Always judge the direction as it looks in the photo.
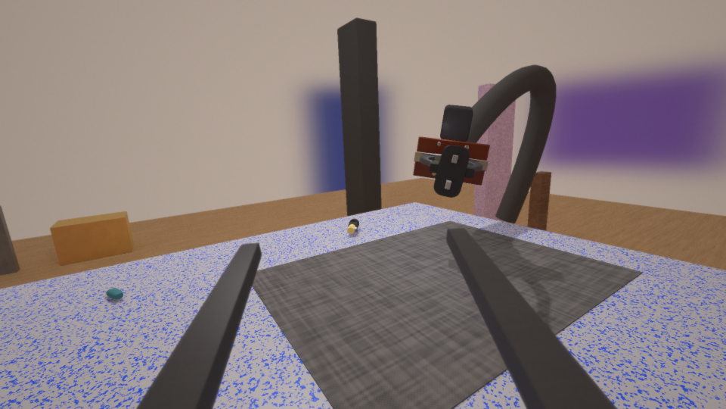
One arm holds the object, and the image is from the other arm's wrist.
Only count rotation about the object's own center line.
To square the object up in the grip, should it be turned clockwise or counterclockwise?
counterclockwise

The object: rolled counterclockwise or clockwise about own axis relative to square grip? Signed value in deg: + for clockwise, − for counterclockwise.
4
